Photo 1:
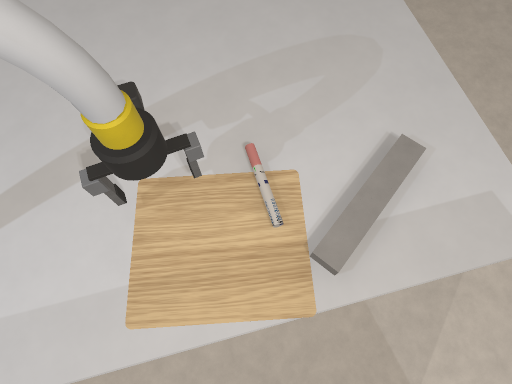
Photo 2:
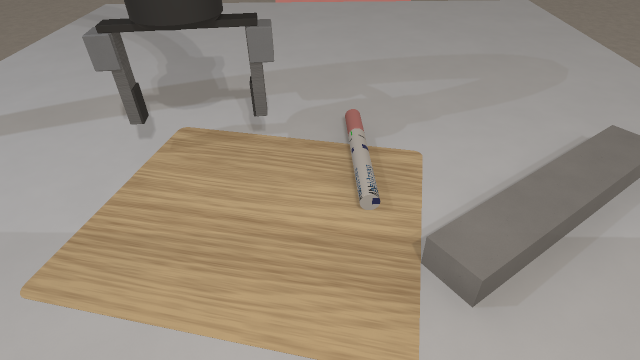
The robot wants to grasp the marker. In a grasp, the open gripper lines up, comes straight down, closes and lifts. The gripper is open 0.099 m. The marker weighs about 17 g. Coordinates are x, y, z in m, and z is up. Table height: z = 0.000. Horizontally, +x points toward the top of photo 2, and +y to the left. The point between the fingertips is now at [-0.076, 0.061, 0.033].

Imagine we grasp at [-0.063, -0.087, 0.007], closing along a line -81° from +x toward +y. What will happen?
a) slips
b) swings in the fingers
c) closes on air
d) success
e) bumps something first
d
